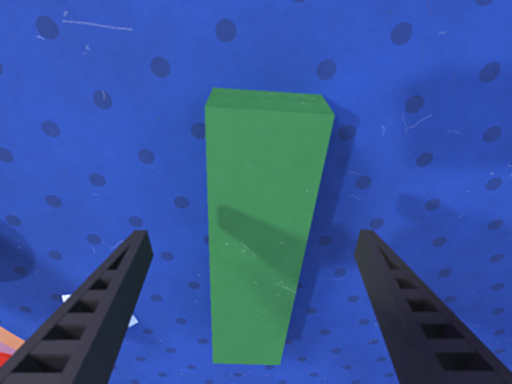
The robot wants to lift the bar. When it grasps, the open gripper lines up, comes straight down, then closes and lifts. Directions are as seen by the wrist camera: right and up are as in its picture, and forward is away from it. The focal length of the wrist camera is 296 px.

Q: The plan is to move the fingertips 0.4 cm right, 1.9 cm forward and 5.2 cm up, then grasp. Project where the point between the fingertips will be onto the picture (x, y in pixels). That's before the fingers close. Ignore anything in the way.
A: [265, 95]

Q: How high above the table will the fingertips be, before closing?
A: 0.8 cm

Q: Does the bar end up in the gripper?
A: Yes.

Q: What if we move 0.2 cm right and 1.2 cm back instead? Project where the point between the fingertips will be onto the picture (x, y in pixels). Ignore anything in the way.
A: [261, 250]

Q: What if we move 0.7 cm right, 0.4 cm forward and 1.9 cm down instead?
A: [274, 297]

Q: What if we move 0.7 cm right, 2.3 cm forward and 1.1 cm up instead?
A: [272, 204]

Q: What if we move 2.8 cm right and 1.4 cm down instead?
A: [344, 287]

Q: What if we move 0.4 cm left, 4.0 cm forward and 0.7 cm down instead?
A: [245, 242]
